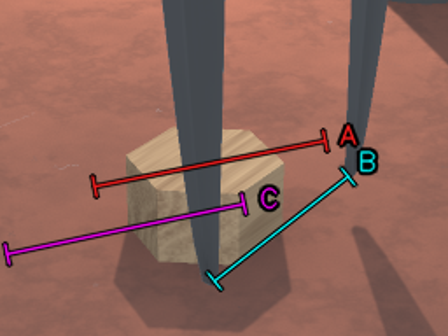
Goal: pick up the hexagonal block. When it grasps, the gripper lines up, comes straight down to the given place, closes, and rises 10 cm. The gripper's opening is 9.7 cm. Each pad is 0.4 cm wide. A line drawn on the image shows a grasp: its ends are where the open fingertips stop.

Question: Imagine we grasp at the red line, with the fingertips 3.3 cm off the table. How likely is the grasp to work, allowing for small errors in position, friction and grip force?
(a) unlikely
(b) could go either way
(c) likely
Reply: a
